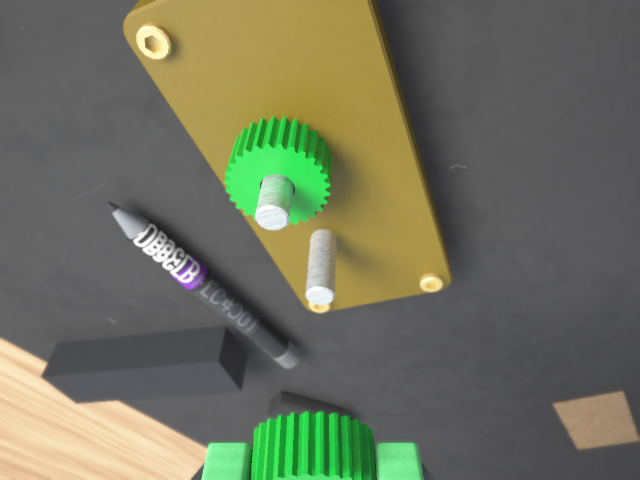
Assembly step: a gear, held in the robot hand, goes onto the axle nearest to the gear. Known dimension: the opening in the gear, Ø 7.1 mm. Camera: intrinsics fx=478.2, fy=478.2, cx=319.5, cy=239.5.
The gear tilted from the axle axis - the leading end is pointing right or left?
left
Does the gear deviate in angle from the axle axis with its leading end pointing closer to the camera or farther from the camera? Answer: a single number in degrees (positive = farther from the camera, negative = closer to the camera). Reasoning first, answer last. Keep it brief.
If it were straight, the gear would be seen about 68° from end-on
It's seen about 69° from end-on
Its tail end leans 69 - 68 = 1° farther from the camera, so its leading end points closer to the camera
So: -1
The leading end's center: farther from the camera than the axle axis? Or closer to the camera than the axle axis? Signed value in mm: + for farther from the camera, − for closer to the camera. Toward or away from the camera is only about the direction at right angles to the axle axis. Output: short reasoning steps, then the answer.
Leading end at (313, 436), axle at (320, 297)
Gap along the axis ≈ 30.6 mm
Pushed straight on, it lands at (321, 298)
Its miss has a component of 1.0 px farther from the camera
Scale that way ≈ 2.74 px/mm
Offset = 1.0 / 2.74 = 0.4 mm
So: 0.4
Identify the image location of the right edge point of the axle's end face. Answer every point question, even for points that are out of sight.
(332, 298)
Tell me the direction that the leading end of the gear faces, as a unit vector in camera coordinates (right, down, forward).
[0.00, -0.73, 0.68]
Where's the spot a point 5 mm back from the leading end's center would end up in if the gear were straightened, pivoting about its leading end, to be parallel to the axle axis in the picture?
(311, 466)
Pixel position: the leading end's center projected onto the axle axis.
(311, 435)
